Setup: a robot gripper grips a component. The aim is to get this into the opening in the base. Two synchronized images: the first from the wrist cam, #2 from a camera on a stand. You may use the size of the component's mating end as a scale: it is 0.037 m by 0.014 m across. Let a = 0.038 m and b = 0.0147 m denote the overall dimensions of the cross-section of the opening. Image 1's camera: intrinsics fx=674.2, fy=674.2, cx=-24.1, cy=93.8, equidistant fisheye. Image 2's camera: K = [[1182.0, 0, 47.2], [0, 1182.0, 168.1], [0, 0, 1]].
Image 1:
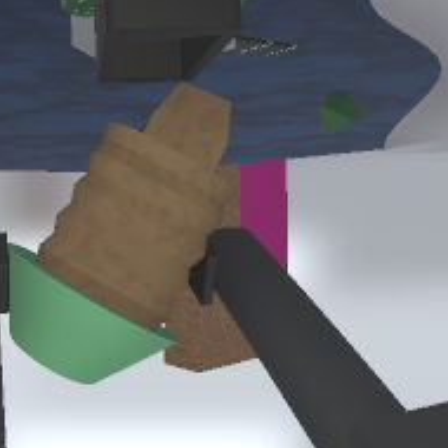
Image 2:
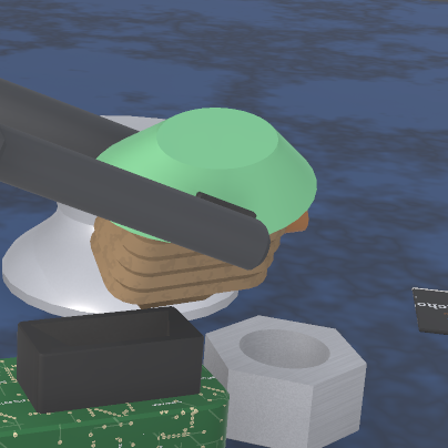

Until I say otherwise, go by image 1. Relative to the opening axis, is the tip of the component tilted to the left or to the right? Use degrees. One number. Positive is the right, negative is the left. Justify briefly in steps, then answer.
Tip at [195, 102]
50 mm back along its center line: [73, 323]
If it were straight, that would be at [197, 350]
The difference has a component of 122.9 px to the left
At about 5.03 px/mm, that's 122.9 / 5.03 = 24.4 mm
Its rear end leans asin(24.4 / 50) = 29° that way, so its tip points to the right
So: 29

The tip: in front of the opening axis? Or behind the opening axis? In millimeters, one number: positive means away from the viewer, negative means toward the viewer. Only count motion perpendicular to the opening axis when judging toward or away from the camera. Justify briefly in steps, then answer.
Image 1: tip at [195, 102], opening at [158, 61]
Image 2: tip at [167, 289], opening at [110, 329]
Let g be the gap along the axis, d the offset away from image 1's camera, and s the offset to the right in image 1
s ≈ 6.6 mm
In image 1 it looks 8.7 mm out along the axis: 0.98 g + 0.2 d - 0.01 s = 8.7
In image 2 it looks 14.5 mm across the axis (right is positive): 0.86 d - 0.51 s = 14.5
Solving: g = 4.7 mm, d = 20.8 mm
So: 20.8

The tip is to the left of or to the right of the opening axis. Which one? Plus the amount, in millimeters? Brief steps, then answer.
Tip at [195, 102], opening at [158, 61]
Gap along the axis ≈ 4.8 mm
Pushed straight in, it lands at [194, 79]
Its miss has a component of 34.5 px to the right
Scale that way ≈ 5.25 px/mm
Offset = 34.5 / 5.25 = 6.6 mm
So: Right, 6.6 mm
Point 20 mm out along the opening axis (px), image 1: [162, 176]
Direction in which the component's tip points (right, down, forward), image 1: [0.50, -0.86, 0.11]
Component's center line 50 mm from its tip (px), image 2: [210, 160]
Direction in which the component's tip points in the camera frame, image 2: [-0.13, 0.68, 0.72]
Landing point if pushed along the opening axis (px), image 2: [166, 306]

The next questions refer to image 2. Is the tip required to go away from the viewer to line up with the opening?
No

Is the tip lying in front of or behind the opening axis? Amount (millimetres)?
Behind, 16.6 mm

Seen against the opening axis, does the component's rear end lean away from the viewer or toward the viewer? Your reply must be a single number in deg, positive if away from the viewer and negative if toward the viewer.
-29

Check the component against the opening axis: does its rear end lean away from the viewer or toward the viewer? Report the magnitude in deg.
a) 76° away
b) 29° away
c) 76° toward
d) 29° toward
d
